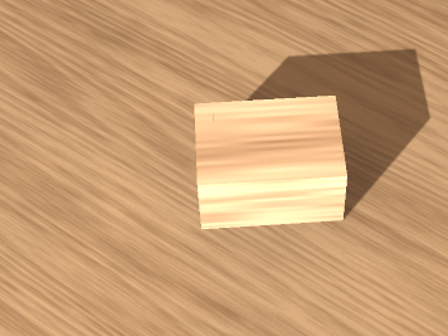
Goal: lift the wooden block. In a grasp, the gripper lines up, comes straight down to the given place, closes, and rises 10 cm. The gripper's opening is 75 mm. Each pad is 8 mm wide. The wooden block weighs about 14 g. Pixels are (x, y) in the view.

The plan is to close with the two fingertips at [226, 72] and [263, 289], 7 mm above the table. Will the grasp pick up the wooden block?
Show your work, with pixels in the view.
Way in: clear.
The fingers overlap it by 14 mm from their tips.
Width at the pads: 27 mm
Once gripped, the pads press on it head-on.
Weight: about 14 g
Center of mass: [268, 162], 7 mm horizontally from the middle of where it's gripped
The pads can hold that.
Answer: Yes.
